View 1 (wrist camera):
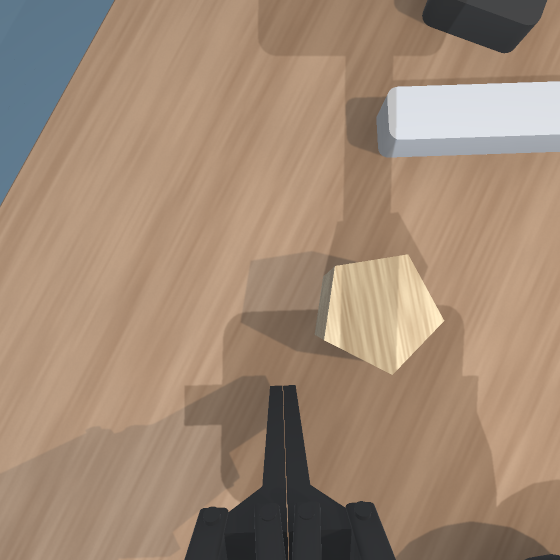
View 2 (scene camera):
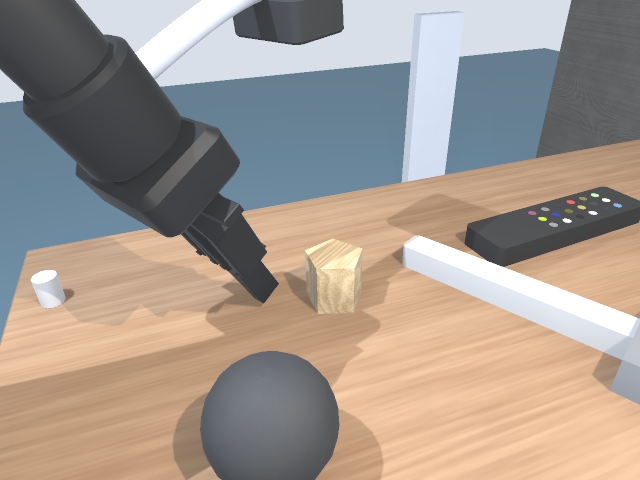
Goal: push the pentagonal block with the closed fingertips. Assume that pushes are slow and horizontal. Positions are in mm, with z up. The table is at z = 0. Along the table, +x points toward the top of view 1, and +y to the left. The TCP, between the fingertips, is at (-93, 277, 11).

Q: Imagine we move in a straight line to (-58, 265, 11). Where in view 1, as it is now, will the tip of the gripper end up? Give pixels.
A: (313, 317)

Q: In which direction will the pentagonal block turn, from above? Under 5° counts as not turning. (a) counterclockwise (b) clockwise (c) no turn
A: b
